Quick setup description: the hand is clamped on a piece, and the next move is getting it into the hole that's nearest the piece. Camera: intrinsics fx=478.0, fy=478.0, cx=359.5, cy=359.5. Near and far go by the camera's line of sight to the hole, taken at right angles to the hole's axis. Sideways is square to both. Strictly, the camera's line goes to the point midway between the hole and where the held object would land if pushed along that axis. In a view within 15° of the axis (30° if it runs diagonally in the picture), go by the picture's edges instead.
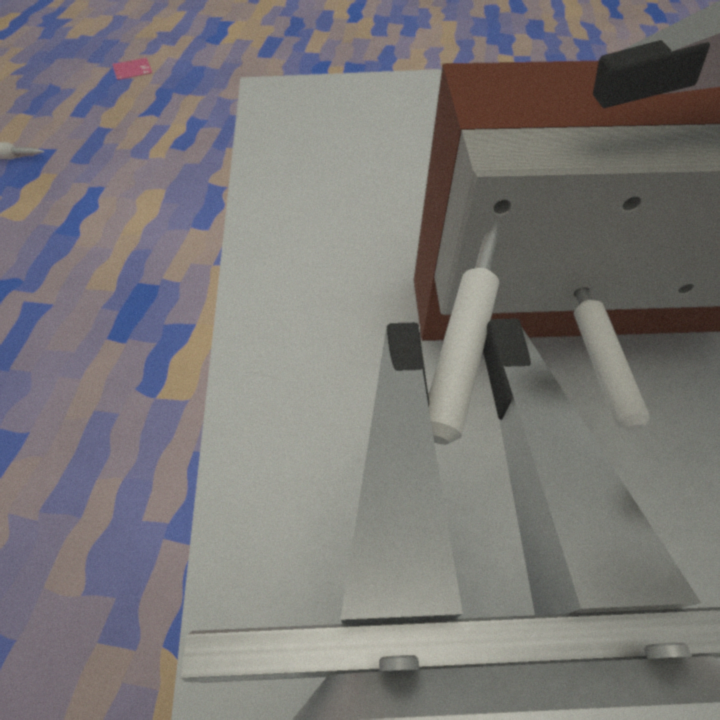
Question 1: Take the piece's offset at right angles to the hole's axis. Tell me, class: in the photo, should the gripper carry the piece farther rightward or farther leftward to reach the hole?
It should carry it farther rightward.
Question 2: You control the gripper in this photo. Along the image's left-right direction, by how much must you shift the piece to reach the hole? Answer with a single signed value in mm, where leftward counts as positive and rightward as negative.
-2.4 mm
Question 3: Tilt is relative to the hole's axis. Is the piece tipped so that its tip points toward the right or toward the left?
Its tip points toward the right.
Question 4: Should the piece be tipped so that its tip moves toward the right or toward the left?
Its tip should move toward the left.
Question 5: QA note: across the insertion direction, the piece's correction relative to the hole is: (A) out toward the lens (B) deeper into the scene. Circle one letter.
B
